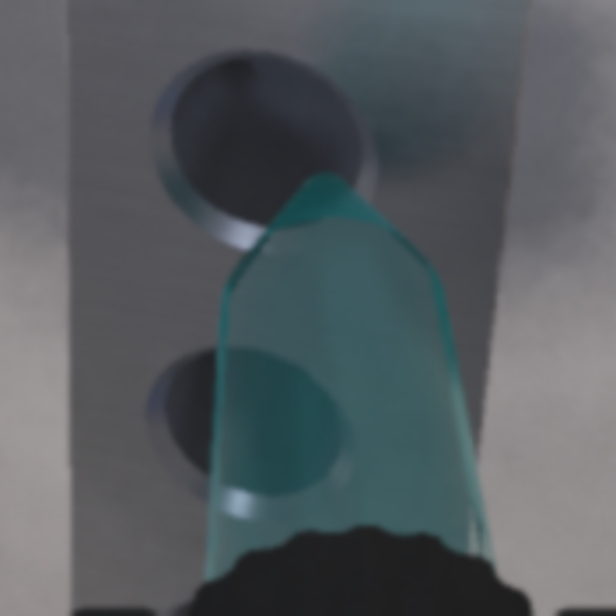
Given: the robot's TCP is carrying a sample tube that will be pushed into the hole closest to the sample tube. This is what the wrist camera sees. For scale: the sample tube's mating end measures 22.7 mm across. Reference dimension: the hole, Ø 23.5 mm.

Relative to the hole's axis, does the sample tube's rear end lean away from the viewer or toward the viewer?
Toward
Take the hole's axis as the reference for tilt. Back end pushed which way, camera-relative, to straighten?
Away from the camera.
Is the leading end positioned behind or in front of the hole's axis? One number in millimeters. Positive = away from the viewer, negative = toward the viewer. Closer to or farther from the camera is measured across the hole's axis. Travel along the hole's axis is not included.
1
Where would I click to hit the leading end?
x=325, y=194
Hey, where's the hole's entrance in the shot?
x=261, y=154
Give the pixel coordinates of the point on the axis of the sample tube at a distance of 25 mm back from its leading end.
x=335, y=347
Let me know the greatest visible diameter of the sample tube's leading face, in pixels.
49
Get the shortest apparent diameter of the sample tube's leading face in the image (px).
42
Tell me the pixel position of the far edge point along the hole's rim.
x=236, y=231
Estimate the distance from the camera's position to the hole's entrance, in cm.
16.0 cm
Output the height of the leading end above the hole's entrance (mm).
2
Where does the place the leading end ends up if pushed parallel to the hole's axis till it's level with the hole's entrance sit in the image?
x=328, y=183
